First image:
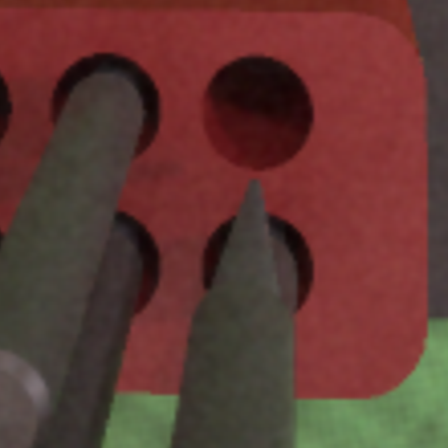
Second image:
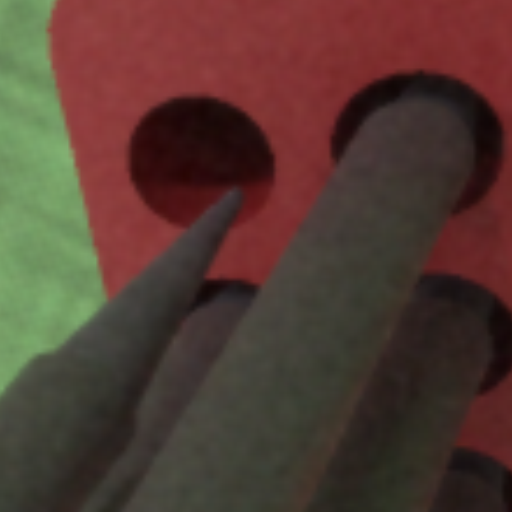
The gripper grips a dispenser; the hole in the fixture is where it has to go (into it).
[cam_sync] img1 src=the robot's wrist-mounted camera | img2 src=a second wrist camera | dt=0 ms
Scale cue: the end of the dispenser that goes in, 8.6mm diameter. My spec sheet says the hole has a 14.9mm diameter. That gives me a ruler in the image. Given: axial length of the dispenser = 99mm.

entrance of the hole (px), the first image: (257, 112)
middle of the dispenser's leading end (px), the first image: (254, 185)
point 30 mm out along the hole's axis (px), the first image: (246, 223)
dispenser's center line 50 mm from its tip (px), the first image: (233, 423)
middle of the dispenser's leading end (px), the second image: (236, 197)
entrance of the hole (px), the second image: (199, 165)
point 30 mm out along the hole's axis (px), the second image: (82, 323)
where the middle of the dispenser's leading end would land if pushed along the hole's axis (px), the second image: (261, 161)
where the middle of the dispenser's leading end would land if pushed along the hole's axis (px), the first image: (256, 160)

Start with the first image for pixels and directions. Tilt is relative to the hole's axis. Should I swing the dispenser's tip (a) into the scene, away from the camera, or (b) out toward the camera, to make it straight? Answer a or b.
b

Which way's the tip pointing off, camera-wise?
Away from the camera.

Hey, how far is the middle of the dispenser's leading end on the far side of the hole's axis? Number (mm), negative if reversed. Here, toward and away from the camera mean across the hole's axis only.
6.1

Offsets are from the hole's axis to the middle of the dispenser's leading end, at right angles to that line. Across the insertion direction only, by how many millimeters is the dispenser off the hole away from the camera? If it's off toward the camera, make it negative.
+6.1 mm

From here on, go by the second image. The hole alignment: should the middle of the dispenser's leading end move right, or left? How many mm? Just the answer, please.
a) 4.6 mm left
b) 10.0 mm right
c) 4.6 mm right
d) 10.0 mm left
a
